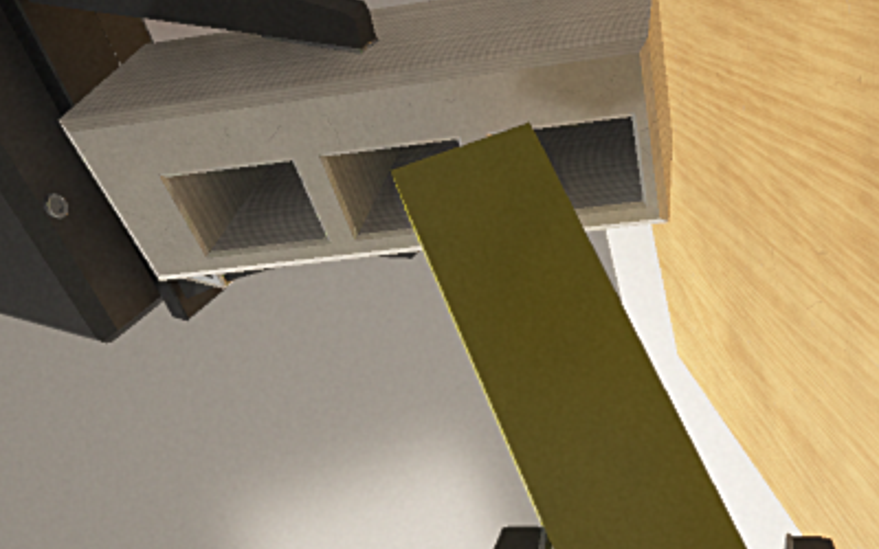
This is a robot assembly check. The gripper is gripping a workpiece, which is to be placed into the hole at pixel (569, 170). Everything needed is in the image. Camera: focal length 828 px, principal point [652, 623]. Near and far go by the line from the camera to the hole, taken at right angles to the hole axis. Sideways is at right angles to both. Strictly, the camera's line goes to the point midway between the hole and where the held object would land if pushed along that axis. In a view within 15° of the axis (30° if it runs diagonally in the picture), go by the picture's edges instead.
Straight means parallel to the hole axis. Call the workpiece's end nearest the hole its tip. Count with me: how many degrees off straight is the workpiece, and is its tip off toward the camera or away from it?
8.1 degrees, toward the camera.

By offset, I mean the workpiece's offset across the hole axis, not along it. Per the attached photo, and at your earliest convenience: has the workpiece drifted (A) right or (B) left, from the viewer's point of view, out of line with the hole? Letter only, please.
B

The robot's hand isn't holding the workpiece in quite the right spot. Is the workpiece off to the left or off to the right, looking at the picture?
It's off to the left.

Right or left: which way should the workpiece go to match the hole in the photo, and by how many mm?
Right, 16 mm

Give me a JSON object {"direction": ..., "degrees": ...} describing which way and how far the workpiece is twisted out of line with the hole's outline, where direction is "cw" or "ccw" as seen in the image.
{"direction": "cw", "degrees": 2.0}

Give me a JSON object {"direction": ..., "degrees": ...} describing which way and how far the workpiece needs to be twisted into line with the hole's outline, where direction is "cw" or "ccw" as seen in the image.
{"direction": "ccw", "degrees": 2.0}

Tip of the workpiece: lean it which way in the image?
Right

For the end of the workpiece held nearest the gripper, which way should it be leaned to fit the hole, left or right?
left
